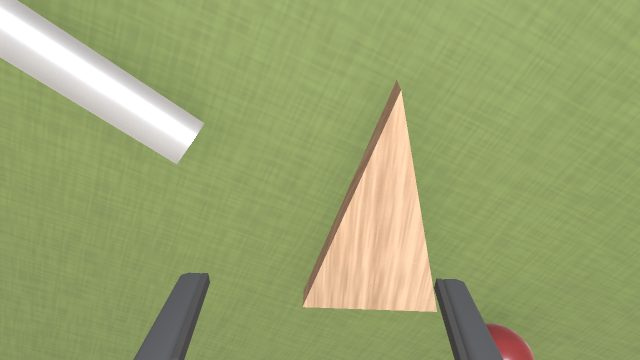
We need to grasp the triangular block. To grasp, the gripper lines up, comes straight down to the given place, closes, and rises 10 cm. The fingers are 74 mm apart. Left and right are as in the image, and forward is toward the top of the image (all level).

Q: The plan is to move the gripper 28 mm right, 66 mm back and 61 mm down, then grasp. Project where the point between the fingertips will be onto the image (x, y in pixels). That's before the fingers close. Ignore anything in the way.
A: [374, 283]

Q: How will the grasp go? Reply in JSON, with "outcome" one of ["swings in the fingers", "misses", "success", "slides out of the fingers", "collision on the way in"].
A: {"outcome": "success"}

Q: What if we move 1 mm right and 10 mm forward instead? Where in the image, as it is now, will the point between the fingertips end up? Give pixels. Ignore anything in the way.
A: [324, 258]

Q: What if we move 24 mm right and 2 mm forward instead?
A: [394, 277]
